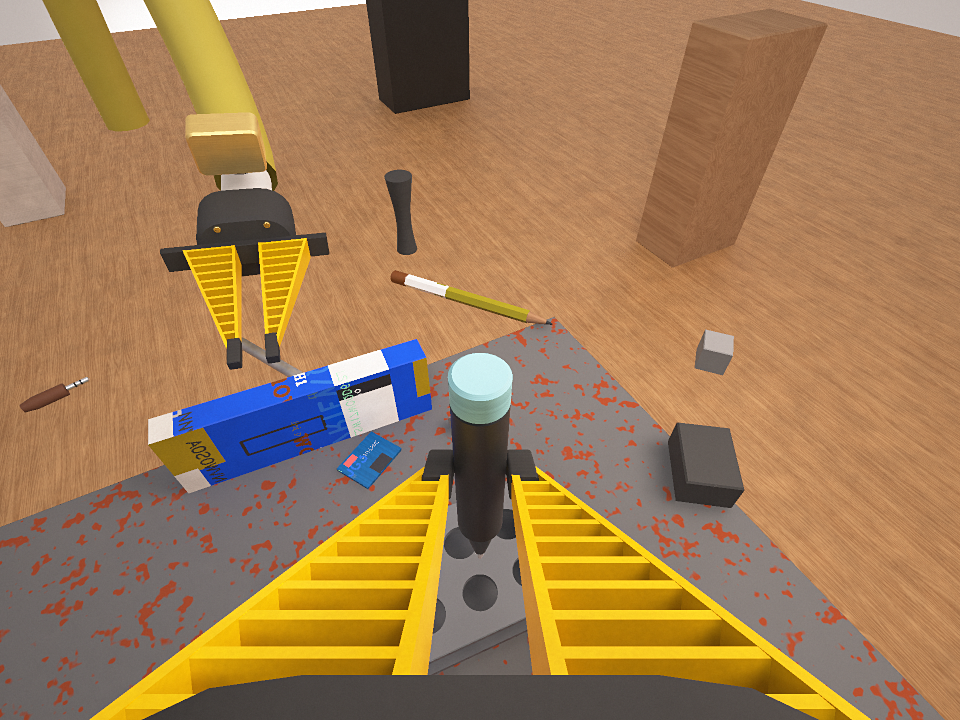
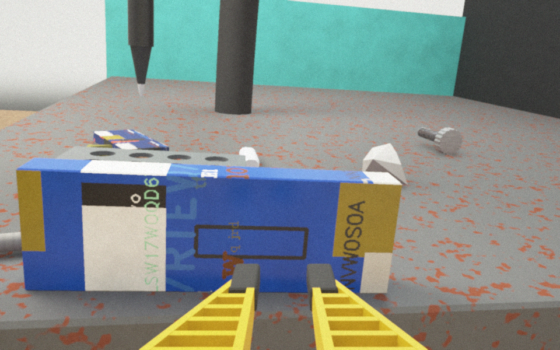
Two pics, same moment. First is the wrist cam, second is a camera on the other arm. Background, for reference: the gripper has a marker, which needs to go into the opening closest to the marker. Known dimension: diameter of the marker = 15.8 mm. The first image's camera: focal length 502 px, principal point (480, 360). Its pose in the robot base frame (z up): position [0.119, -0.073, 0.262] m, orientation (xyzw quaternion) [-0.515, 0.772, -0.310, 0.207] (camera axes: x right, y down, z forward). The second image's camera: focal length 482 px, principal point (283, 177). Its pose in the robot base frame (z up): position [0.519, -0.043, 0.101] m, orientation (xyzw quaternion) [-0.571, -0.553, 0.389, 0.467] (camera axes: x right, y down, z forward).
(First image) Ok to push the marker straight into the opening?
Yes. It's lined up and straight, so slide it straight in.
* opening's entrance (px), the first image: (480, 592)
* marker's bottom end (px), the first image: (480, 557)
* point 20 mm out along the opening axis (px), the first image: (480, 575)
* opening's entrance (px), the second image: (141, 155)
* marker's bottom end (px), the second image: (141, 96)
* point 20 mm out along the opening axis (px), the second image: (141, 126)
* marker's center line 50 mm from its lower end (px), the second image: (140, 15)
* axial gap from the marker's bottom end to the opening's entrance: 39.7 mm
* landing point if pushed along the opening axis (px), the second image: (141, 155)
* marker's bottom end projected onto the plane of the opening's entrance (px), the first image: (480, 592)
